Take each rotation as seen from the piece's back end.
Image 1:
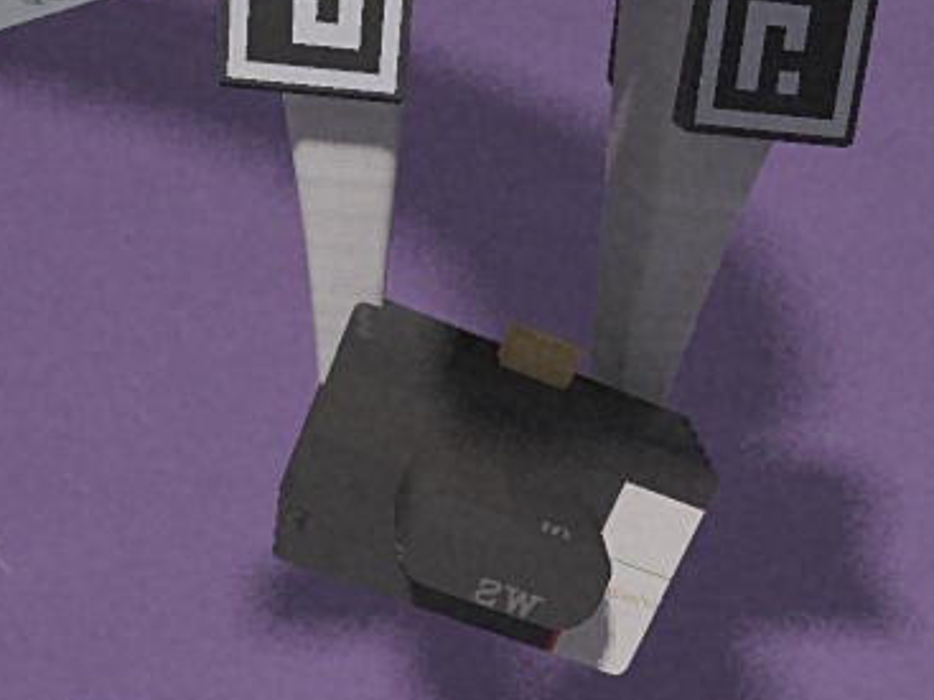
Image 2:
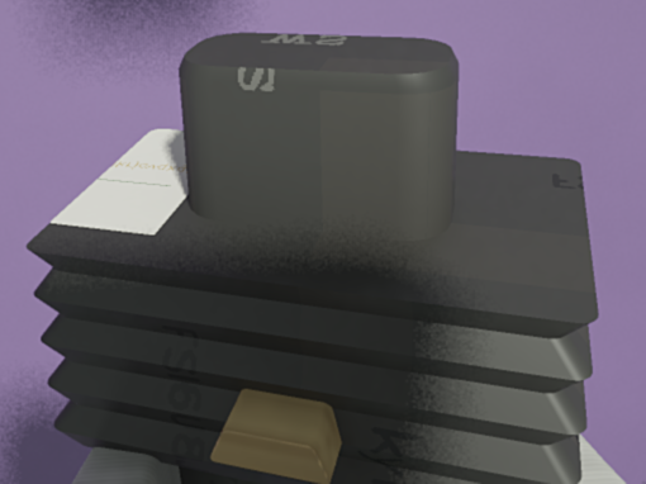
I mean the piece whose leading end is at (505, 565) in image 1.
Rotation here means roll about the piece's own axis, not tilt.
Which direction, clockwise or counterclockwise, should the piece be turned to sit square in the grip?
clockwise
